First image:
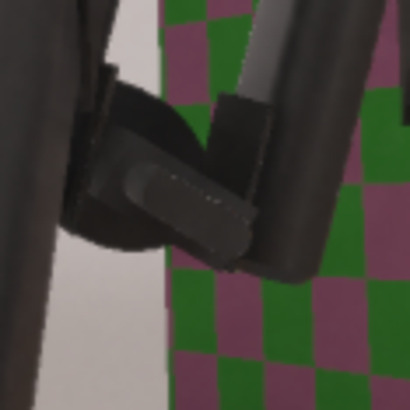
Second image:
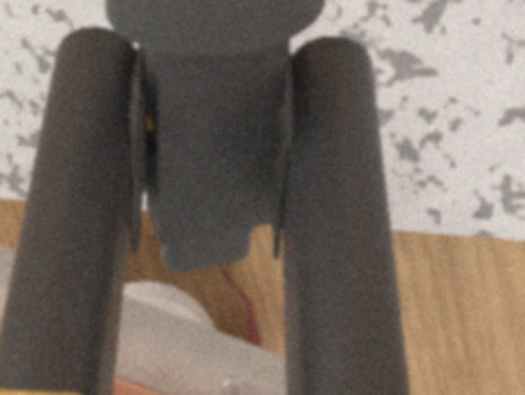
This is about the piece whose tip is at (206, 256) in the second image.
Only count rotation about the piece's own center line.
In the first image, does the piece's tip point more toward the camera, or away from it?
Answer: Toward

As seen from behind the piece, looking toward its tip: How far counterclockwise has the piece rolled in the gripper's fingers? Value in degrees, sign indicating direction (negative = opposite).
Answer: 17.3
